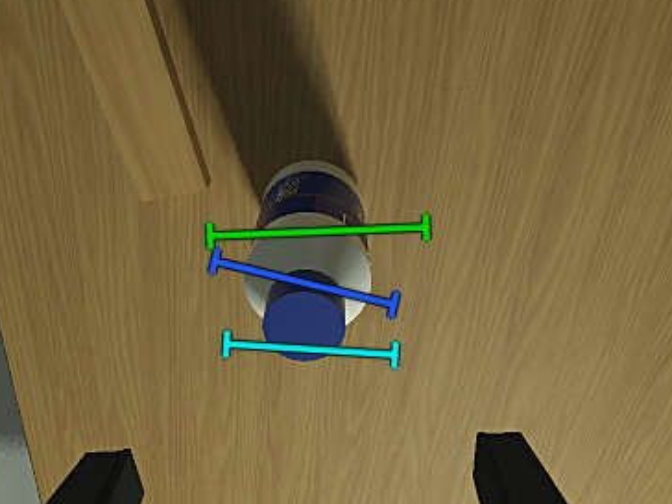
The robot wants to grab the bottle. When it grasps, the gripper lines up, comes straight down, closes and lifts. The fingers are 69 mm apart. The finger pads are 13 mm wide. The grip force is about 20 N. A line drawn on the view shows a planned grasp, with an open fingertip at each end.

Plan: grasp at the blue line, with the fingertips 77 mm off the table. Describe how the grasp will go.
It's held firmly, and lifts cleanly.
